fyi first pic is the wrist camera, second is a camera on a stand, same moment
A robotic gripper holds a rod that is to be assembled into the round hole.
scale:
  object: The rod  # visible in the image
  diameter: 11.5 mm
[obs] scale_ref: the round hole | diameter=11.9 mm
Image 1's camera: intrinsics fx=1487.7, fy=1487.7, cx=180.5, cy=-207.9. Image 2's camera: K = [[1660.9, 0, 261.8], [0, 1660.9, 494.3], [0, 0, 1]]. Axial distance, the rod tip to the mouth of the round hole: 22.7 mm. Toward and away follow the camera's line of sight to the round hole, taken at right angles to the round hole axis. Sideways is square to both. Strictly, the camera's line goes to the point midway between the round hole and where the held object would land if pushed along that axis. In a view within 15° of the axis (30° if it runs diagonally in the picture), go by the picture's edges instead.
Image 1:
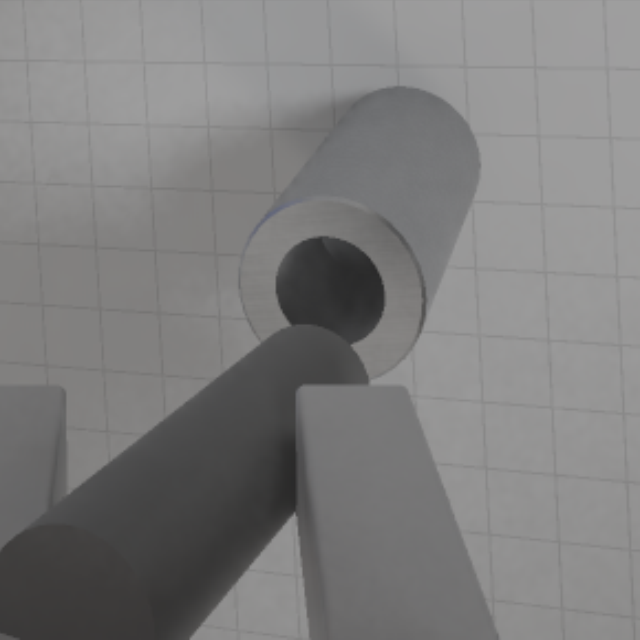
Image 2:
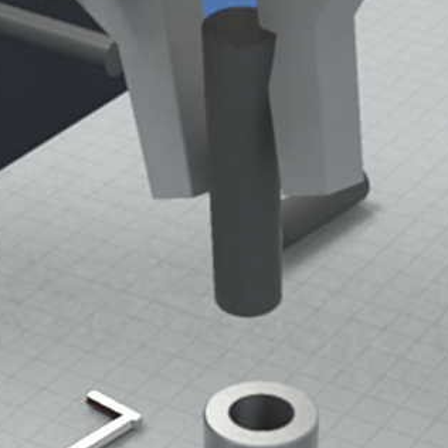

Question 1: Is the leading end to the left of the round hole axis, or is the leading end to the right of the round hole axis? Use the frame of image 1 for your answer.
right
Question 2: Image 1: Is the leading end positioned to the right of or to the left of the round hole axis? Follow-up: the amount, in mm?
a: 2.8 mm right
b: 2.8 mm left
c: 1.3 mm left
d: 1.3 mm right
a
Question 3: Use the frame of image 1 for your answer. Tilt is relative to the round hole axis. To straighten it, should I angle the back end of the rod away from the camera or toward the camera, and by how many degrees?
Away from the camera, 6.1 degrees
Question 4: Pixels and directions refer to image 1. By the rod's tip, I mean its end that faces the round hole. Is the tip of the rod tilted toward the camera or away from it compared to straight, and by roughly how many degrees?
Away from the camera, 6.1°
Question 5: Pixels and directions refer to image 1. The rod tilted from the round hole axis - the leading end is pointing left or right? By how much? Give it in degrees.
right, 7.0°
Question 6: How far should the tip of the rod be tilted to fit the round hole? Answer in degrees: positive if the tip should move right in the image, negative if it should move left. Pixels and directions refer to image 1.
-7.0°
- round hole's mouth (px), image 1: x=329, y=291
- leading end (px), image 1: x=309, y=389
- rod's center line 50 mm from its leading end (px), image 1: x=71, y=620
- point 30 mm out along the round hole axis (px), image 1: x=255, y=420
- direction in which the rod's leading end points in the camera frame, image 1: [0.36, 0.10, 0.93]
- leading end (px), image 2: x=248, y=295
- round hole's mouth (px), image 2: x=261, y=412
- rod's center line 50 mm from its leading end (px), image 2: x=240, y=31
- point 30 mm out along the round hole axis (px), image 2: x=264, y=262
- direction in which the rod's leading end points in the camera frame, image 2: [0.02, 0.69, 0.73]
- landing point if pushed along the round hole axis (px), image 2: x=247, y=406
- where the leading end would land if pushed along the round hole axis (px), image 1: x=358, y=295
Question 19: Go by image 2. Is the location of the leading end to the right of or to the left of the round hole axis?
left
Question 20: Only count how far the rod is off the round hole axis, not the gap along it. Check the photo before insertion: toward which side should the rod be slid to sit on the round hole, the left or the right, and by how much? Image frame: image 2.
The right, 2.5 mm
